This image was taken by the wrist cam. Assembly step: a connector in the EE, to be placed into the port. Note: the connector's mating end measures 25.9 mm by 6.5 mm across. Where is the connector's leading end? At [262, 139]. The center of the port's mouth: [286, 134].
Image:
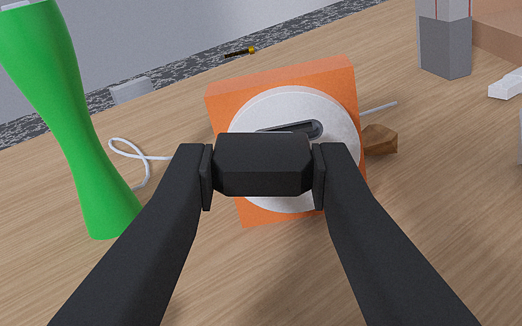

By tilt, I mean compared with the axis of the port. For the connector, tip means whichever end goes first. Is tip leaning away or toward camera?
away
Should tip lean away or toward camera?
toward
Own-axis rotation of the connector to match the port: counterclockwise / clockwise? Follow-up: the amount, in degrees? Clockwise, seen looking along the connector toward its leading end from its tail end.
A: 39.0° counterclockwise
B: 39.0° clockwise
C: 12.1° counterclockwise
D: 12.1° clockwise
C
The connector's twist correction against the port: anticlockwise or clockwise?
The twist correction is anticlockwise.
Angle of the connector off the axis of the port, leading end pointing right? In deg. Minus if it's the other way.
0.3
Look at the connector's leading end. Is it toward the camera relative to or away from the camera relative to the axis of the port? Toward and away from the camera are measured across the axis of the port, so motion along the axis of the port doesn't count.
Toward
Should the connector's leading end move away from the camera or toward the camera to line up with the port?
Away
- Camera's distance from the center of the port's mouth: 16.2 cm
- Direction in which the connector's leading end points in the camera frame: [0.01, -0.45, 0.89]
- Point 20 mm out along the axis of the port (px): [289, 158]
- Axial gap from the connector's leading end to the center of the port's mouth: 10.1 mm
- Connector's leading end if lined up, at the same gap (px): [287, 146]
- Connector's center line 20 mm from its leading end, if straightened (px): [262, 166]
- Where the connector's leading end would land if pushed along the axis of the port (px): [262, 128]
